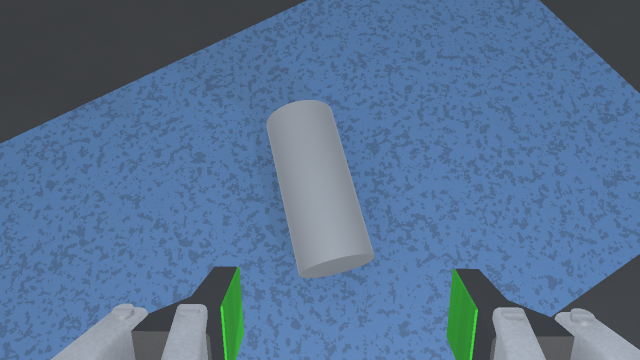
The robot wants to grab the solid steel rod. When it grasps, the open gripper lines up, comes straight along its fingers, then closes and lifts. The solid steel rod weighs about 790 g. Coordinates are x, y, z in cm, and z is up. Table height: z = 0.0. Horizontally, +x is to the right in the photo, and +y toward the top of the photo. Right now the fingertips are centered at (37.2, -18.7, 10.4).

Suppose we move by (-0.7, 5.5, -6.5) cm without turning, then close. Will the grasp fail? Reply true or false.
true
